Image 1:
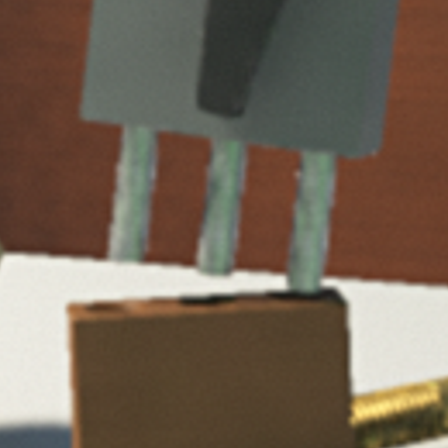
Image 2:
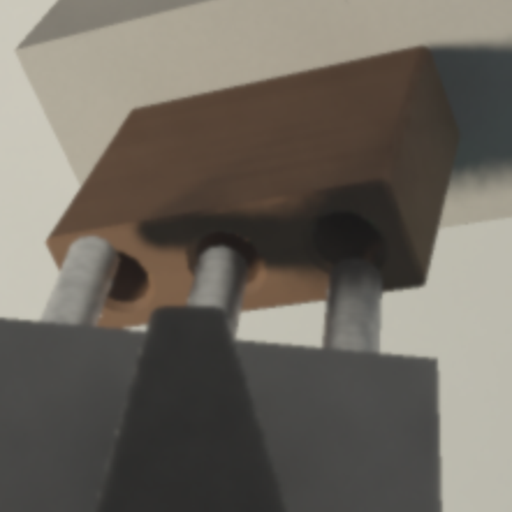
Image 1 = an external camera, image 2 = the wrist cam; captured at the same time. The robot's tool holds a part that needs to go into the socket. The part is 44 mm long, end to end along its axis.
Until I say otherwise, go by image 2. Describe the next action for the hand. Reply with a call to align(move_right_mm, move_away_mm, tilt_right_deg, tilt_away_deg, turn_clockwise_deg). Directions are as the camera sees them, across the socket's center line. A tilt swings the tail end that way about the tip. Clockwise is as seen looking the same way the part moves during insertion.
align(0.1, 2.0, -6, 6, -22)
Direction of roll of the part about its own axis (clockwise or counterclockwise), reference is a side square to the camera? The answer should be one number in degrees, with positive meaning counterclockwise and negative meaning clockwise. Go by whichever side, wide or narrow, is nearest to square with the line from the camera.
10.3
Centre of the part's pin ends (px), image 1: [214, 274]
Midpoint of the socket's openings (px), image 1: [206, 301]
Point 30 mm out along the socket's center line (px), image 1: [197, 71]
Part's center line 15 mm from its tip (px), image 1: [228, 160]
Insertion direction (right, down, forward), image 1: [0.04, 0.99, 0.11]
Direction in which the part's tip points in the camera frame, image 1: [-0.12, 0.99, 0.08]
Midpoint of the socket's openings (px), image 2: [225, 264]
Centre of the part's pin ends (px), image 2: [222, 268]
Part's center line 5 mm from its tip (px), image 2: [215, 301]
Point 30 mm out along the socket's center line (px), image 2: [118, 503]
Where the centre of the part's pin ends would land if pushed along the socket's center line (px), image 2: [231, 248]
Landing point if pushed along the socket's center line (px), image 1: [215, 298]
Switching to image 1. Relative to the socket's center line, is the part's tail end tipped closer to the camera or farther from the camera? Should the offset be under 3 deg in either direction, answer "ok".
ok
